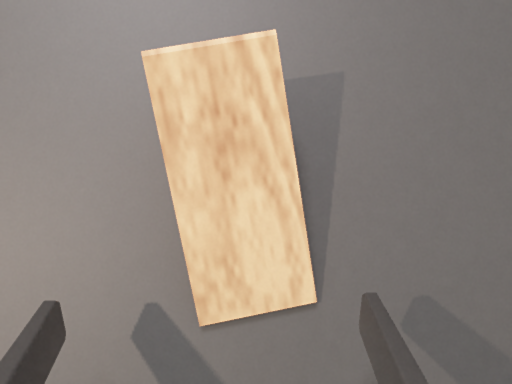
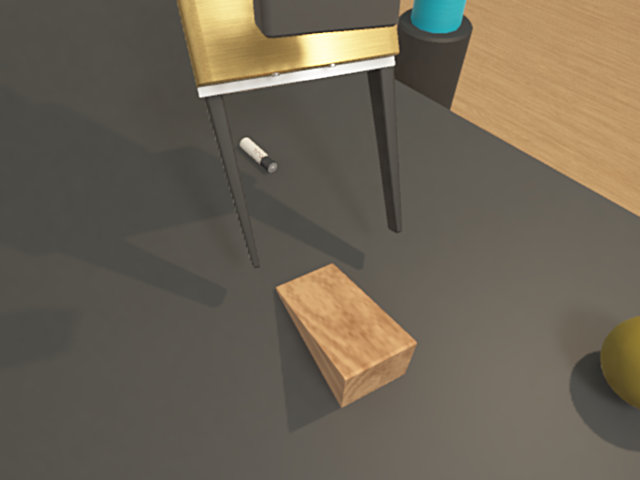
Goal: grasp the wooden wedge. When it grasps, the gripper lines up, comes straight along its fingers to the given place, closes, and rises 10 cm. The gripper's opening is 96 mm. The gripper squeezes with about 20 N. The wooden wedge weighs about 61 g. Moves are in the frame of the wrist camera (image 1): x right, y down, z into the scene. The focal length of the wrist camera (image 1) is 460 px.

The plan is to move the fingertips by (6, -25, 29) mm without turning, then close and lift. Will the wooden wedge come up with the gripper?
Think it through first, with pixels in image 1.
Open fingertips: (111, 231) and (359, 226)
Their height above the table: 9 mm
Way in: clear.
The fingers overlap it by 10 mm from their tips.
Width at the pads: 48 mm
Once gripped, the pads press on it about 5° from head-on.
Weight: about 61 g
Center of mass: (229, 156)
The pads can hold that.
Answer: Yes

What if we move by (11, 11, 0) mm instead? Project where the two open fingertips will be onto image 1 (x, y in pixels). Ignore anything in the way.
(98, 351) and (395, 343)

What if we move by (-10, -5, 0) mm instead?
(33, 302) and (331, 295)

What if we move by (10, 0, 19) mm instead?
(112, 303) and (376, 297)

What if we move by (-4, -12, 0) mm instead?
(51, 280) and (349, 273)

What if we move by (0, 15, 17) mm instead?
(82, 347) and (349, 340)
